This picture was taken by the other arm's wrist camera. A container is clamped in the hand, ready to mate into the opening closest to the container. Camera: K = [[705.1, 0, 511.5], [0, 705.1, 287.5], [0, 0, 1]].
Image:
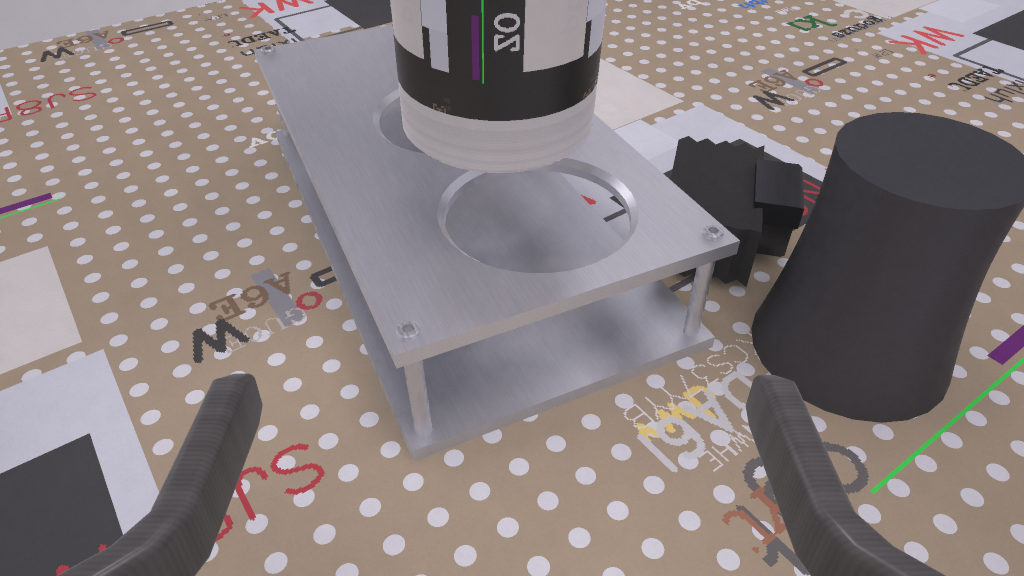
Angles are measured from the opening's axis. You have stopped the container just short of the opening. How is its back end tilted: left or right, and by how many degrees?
Right, 2°
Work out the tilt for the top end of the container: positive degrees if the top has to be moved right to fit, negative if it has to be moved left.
-2°
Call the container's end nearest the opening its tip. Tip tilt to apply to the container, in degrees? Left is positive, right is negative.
-2°
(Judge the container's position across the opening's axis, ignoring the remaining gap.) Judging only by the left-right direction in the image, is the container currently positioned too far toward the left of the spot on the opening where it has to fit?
Yes
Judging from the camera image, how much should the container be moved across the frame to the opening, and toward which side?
11.4 mm toward the right
